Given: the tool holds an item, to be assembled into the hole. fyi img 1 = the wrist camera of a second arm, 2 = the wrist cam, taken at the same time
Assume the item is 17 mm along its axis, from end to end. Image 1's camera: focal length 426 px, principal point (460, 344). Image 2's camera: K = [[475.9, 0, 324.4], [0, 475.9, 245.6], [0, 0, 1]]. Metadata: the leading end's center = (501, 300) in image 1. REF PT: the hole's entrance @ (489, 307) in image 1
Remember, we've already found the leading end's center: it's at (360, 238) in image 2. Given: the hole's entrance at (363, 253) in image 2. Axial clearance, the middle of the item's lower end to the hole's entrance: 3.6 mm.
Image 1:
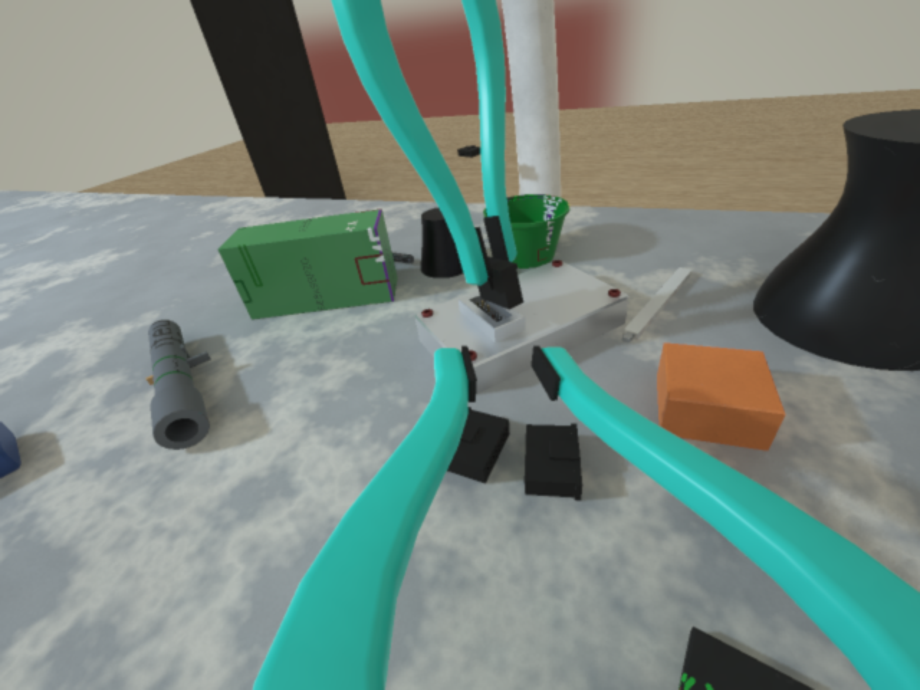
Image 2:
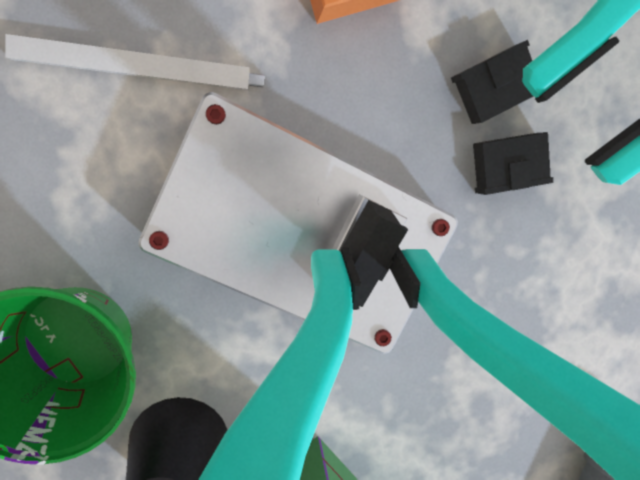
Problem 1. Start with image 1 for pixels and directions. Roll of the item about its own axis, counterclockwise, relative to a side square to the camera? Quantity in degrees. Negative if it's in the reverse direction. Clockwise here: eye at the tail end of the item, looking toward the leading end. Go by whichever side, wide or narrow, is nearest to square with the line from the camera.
+28

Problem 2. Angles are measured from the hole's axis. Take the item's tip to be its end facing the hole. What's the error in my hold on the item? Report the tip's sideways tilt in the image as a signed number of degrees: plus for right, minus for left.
9°

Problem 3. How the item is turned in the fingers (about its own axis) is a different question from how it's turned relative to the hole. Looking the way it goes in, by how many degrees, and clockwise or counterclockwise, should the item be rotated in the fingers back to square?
It should be rotated 25° counterclockwise back to square.

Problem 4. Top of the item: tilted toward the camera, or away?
Away

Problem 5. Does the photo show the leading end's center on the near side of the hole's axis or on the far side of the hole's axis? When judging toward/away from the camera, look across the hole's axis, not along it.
Near side

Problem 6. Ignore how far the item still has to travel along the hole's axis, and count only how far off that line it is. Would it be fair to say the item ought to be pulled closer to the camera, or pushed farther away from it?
pushed

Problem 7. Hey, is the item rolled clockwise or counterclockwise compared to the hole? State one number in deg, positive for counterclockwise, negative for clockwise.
+1

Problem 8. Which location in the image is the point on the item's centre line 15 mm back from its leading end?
(493, 268)

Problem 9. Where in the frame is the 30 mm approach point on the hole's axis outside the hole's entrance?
(484, 242)

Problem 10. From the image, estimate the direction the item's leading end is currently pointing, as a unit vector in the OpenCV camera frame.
[0.27, 0.85, 0.45]

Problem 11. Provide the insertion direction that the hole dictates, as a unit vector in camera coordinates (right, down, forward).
[0.11, 0.80, 0.59]

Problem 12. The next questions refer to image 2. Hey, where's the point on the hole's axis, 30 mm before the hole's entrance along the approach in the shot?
(389, 278)

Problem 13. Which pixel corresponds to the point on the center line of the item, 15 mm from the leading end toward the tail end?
(369, 260)

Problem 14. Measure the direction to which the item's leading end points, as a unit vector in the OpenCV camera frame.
[-0.09, -0.39, 0.91]

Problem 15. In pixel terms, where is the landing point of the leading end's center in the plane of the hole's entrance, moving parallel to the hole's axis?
(358, 236)

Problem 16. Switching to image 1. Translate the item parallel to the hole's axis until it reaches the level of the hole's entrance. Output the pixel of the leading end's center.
(502, 307)
